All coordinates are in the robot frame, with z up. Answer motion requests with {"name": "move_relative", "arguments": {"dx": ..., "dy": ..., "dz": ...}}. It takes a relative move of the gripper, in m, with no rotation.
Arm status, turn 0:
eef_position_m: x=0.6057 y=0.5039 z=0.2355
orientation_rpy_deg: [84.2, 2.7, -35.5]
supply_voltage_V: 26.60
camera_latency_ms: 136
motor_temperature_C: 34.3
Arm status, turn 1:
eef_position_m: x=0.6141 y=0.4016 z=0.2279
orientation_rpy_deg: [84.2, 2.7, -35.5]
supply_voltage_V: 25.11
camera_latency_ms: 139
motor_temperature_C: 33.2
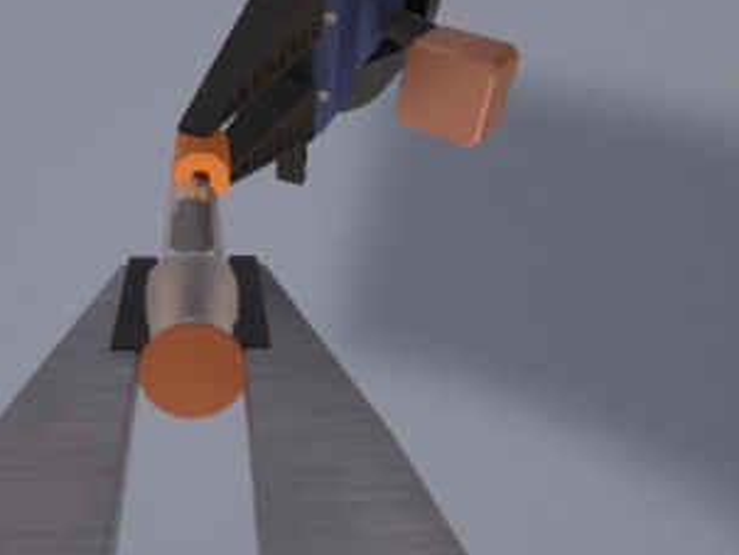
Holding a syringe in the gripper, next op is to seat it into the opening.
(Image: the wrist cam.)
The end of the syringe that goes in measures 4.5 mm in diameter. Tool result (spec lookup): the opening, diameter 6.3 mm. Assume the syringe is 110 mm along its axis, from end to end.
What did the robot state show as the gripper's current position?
x=0.6141 y=0.4016 z=0.2279
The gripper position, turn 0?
x=0.6057 y=0.5039 z=0.2355
